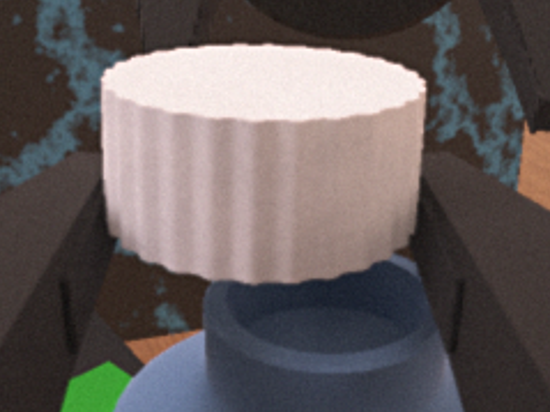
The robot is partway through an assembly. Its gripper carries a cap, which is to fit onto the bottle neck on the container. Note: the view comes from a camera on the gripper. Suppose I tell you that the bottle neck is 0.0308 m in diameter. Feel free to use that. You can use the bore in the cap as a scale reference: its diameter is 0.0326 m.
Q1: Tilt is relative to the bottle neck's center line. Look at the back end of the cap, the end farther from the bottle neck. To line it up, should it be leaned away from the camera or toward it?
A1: Toward it
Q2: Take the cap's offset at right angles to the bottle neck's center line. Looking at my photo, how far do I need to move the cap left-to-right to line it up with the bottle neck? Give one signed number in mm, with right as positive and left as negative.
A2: +8.3 mm
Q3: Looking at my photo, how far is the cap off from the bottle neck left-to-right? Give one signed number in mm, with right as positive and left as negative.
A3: -8.3 mm
